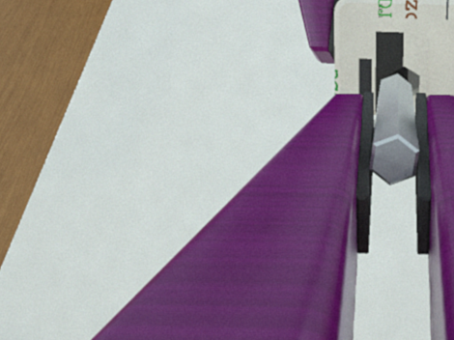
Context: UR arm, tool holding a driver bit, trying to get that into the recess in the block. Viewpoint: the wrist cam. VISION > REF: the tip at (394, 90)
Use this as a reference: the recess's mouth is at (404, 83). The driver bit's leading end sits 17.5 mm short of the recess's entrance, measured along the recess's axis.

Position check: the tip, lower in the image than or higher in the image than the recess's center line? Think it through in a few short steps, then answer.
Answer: Tip at (394, 90), recess at (404, 83)
Gap along the axis ≈ 17.5 mm
Pushed straight in, it lands at (403, 77)
Its miss has a component of 6.0 px toward the top of the picture
Scale that way ≈ 3.52 px/mm
Offset = 6.0 / 3.52 = 1.7 mm
So: Higher
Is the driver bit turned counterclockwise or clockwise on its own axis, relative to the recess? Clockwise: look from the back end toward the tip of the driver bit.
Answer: Clockwise
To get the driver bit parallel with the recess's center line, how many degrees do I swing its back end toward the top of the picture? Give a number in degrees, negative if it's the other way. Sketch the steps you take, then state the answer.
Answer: Tip at (394, 90)
50 mm back along its center line: (394, 134)
If it were straight, that would be at (358, 144)
The difference has a component of 10.7 px toward the top of the picture
At about 5.0 px/mm, that's 10.7 / 5.0 = 2.1 mm
Its back end leans asin(2.1 / 50) = 2° that way, so its tip points toward the bottom of the picture
So: -2
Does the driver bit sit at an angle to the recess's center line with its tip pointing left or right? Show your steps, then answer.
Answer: Tip at (394, 90)
50 mm back along its center line: (394, 134)
If it were straight, that would be at (358, 144)
The difference has a component of 35.7 px right
At about 5.1 px/mm, that's 35.7 / 5.1 = 7.0 mm
Its back end leans asin(7.0 / 50) = 8° that way, so its tip points left
So: Left
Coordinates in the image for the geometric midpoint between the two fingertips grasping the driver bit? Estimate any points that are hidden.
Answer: (394, 117)
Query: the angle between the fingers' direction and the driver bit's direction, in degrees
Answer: 23
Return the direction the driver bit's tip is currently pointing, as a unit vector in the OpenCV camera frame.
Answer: [0.02, -0.13, 0.99]
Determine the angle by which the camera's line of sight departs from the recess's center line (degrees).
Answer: 14
